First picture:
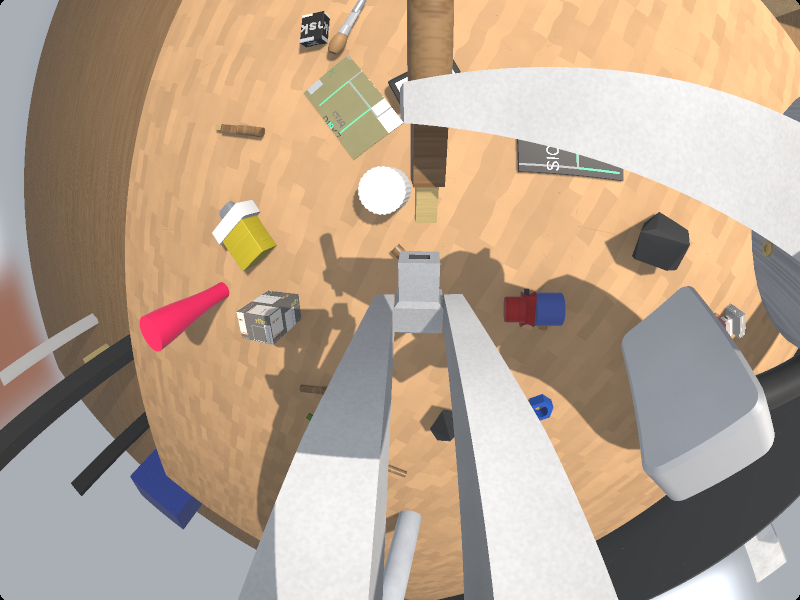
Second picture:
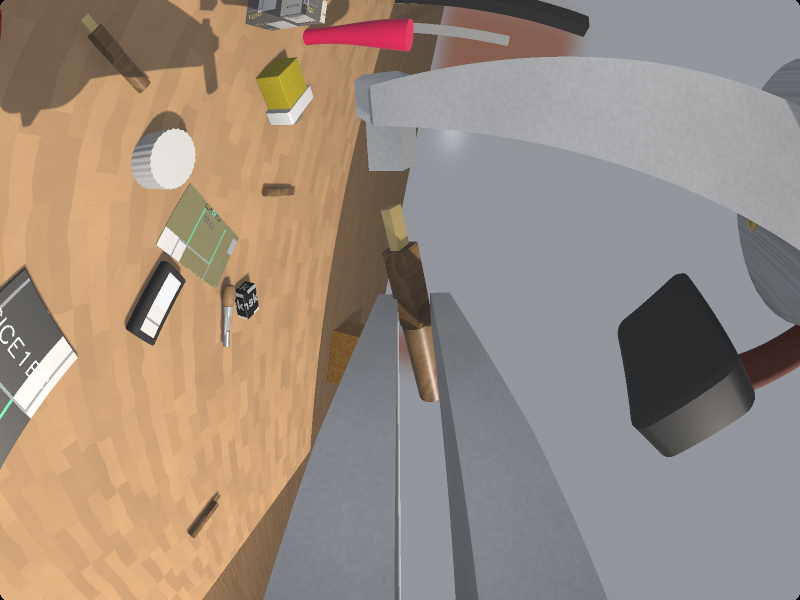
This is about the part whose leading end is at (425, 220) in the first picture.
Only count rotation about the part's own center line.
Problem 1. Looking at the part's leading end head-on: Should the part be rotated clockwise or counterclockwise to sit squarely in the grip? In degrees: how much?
Counterclockwise, 30°
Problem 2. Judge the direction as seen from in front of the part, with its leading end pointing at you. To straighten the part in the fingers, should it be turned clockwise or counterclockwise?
Counterclockwise
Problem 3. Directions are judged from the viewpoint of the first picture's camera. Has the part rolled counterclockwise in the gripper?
Yes
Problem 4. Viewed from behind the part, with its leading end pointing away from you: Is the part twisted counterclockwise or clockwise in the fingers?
Counterclockwise
